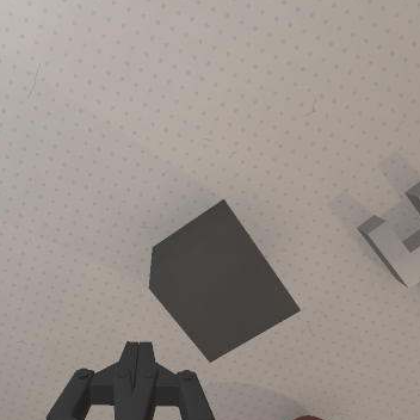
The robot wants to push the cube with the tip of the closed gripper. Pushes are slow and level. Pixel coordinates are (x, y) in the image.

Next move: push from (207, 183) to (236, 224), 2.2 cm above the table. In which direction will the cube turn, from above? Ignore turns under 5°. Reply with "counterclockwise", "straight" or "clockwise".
clockwise
